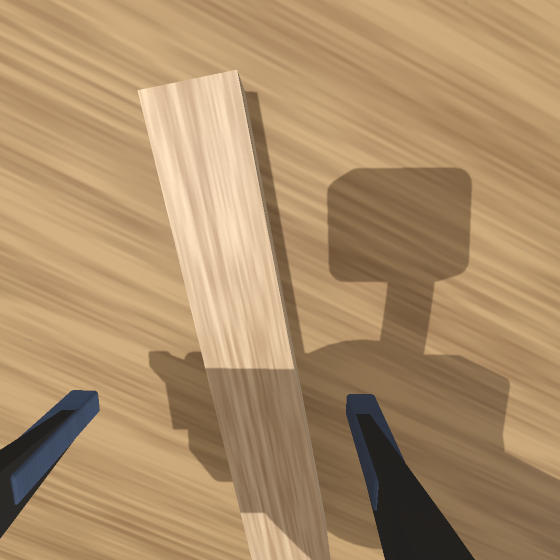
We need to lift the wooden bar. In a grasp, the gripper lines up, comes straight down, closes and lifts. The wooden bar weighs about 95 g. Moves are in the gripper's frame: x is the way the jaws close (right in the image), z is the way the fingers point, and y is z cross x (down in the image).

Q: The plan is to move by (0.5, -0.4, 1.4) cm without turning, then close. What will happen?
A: The fingers miss it, and close on air.

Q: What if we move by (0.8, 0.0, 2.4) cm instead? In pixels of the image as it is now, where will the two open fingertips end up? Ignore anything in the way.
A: (152, 367) and (357, 370)

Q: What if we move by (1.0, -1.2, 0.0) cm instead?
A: (129, 366) and (381, 369)

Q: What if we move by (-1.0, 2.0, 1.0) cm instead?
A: (90, 437) and (311, 440)
